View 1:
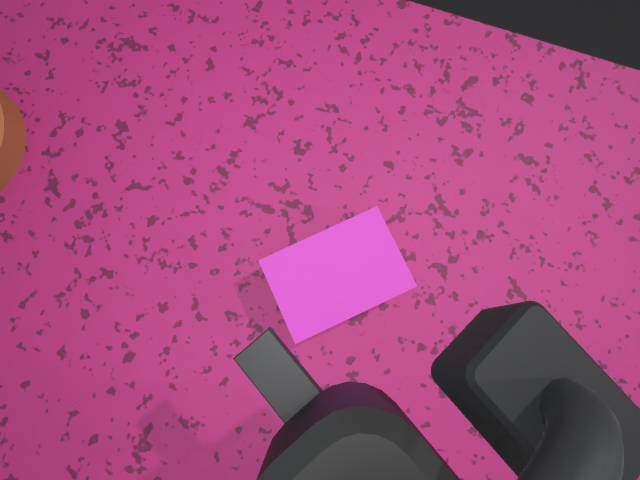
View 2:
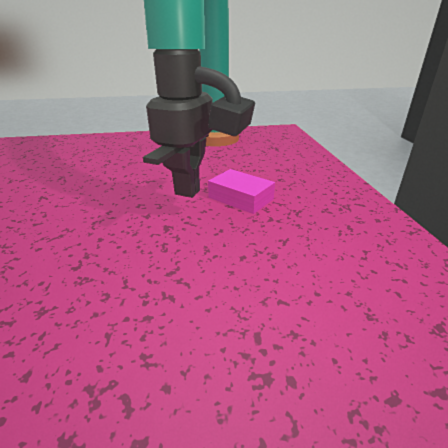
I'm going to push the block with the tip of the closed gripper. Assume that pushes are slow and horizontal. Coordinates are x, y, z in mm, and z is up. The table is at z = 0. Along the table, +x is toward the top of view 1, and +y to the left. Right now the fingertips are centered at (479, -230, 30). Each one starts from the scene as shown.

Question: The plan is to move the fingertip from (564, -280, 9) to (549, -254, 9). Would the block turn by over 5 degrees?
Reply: Yes.

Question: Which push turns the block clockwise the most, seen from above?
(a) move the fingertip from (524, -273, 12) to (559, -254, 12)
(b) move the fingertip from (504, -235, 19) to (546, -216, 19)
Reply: (b)

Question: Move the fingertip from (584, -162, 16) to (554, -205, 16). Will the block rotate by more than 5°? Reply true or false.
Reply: true

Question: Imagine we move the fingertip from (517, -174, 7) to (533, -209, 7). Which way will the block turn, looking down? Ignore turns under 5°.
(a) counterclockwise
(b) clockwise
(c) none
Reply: a

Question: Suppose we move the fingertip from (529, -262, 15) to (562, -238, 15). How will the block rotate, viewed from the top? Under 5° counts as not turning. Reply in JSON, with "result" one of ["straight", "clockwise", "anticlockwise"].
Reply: {"result": "anticlockwise"}

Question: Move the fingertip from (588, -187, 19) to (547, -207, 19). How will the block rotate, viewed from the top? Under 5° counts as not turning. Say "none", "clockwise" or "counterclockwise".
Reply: counterclockwise
